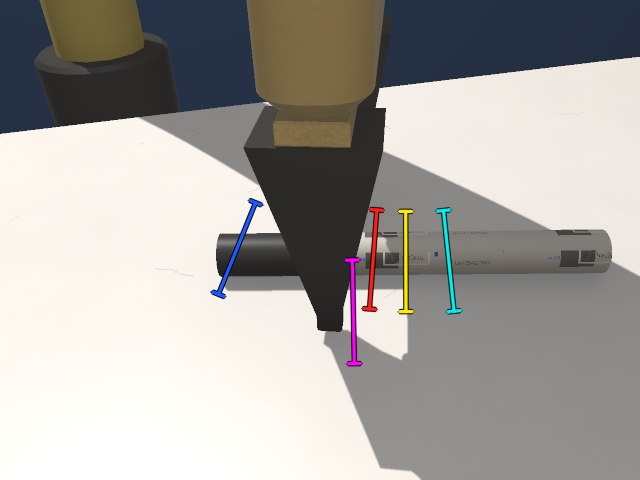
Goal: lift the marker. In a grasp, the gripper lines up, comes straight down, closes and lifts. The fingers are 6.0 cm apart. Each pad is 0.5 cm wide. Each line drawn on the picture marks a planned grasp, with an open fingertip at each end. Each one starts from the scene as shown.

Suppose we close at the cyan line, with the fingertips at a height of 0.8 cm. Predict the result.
It's held firmly, and lifts cleanly.

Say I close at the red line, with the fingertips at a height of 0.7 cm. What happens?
It's held firmly, and lifts cleanly.
